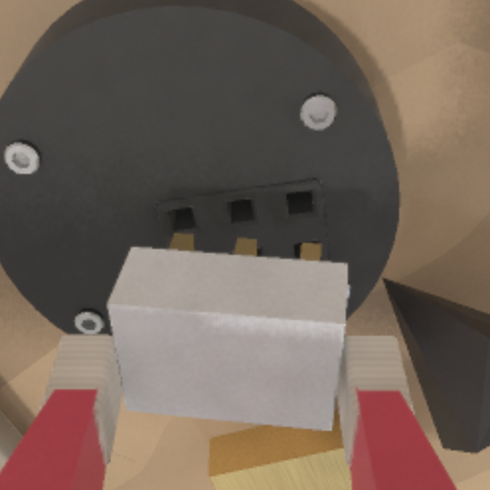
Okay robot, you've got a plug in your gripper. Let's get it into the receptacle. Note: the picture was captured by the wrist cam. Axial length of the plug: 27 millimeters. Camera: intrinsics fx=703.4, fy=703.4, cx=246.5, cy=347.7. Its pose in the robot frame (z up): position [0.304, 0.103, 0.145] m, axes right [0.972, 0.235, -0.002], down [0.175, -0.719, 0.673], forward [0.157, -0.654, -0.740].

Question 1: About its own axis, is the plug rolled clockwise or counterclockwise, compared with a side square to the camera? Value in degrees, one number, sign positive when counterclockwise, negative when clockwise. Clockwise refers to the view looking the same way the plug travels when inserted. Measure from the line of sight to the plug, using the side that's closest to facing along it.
10

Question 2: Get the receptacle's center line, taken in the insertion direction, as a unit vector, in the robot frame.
[0.00, 0.00, -1.00]

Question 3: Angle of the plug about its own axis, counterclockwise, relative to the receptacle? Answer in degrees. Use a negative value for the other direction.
-9

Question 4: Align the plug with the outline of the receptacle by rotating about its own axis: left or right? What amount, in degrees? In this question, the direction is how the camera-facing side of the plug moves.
Left, 9°

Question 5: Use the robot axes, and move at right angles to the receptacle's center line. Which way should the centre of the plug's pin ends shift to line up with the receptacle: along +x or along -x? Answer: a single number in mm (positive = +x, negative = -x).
-0.4

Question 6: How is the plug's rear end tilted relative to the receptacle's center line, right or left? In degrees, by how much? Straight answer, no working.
Left, 7°

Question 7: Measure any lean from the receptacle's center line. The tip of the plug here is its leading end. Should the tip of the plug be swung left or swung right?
It should be swung left.

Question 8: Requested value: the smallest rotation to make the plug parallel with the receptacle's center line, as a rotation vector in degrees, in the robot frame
[-3, 7, 0]

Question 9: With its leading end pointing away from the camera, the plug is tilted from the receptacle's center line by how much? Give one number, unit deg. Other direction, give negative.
-1

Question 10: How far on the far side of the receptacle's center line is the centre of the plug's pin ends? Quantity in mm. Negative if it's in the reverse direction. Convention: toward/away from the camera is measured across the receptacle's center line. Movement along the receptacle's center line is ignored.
0.1

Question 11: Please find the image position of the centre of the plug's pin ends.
[247, 272]

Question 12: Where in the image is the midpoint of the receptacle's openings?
[245, 238]

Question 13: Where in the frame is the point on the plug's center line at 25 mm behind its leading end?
[228, 362]

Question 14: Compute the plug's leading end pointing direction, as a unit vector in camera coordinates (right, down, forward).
[0.13, -0.68, 0.72]

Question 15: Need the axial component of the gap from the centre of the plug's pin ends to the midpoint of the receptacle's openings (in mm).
11.7 mm

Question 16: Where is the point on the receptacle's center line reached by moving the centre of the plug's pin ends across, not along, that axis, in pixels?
[245, 271]

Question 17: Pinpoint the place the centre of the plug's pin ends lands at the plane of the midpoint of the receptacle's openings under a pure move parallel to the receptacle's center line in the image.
[247, 238]
